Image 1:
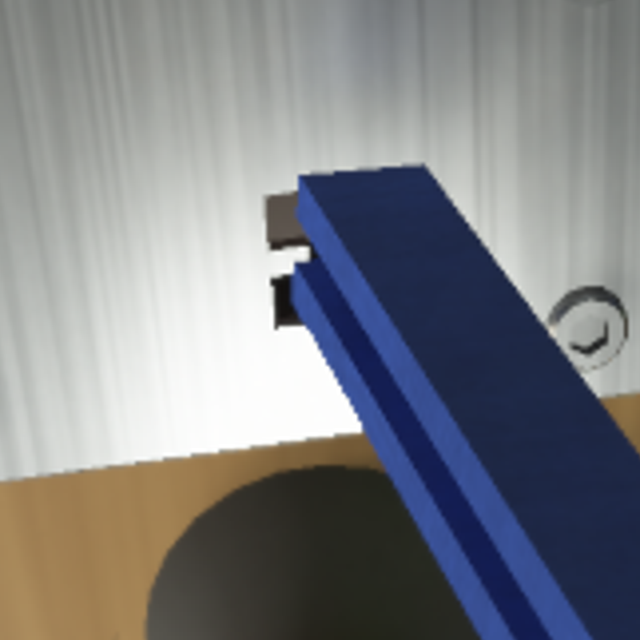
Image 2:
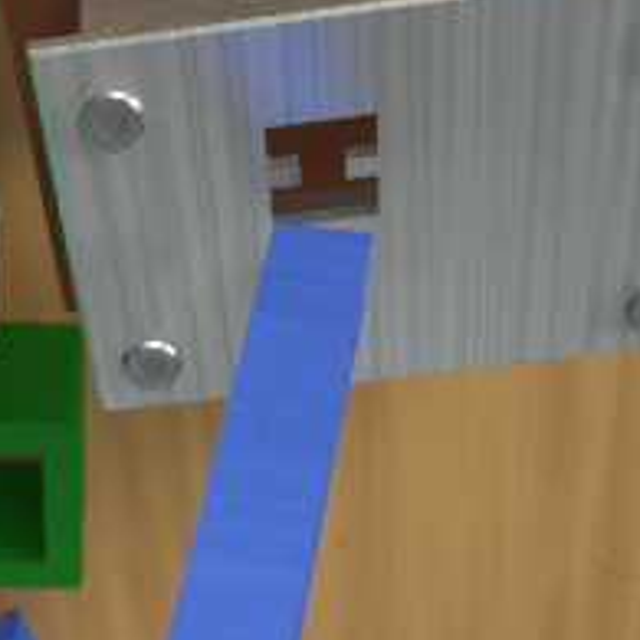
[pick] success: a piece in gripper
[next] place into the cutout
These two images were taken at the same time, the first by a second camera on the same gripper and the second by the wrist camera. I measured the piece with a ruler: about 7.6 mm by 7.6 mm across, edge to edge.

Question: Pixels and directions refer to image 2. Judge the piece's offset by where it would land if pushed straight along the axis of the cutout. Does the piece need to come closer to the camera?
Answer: Yes.

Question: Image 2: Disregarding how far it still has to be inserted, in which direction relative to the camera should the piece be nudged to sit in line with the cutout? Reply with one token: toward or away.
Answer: toward

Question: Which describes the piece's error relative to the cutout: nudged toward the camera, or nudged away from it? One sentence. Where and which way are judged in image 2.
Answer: It's nudged away from the camera.

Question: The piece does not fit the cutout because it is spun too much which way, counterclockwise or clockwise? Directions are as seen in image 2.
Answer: clockwise

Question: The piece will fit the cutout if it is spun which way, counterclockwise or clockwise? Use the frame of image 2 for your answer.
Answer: counterclockwise

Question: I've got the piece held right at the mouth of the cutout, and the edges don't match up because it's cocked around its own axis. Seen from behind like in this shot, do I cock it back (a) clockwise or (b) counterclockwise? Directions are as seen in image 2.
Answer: b

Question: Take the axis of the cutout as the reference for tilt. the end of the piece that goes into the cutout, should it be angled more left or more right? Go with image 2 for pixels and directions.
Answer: left

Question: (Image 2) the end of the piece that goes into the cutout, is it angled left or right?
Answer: right

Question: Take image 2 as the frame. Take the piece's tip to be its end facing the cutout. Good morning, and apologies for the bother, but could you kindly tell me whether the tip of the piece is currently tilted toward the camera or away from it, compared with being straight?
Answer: Away

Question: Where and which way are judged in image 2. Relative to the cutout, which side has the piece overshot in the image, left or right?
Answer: Left

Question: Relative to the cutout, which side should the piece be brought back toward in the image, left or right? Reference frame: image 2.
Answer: Right
